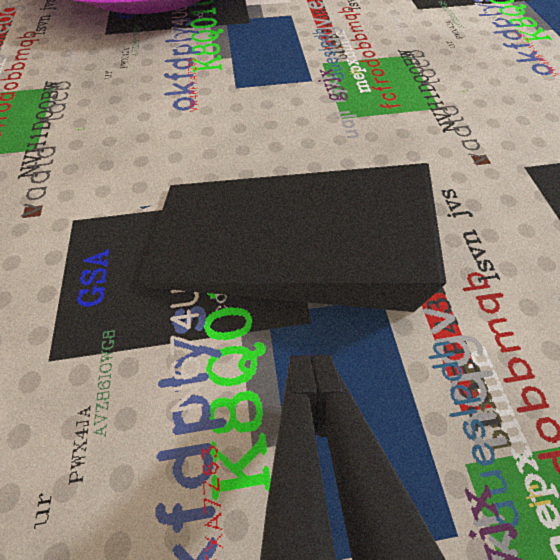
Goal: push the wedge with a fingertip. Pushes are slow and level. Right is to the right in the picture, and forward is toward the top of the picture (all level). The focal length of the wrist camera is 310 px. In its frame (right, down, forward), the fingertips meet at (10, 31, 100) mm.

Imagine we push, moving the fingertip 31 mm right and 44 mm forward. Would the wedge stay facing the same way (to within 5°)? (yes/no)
no

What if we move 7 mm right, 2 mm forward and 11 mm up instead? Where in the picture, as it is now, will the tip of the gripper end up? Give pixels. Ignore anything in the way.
(337, 363)

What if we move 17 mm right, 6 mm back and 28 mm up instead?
(394, 381)
